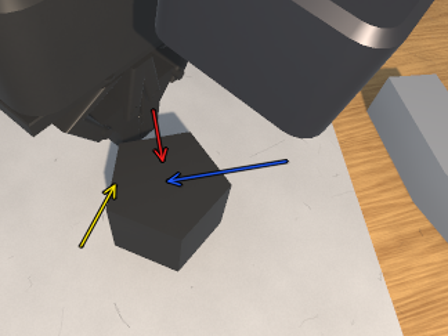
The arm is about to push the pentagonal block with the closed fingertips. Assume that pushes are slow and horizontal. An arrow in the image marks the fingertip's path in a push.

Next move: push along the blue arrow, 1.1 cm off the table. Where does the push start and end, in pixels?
From (286, 161) to (168, 181)

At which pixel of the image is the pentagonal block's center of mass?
(165, 200)

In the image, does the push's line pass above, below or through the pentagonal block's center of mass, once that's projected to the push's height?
Above it

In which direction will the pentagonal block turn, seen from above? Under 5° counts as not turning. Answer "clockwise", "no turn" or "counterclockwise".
counterclockwise
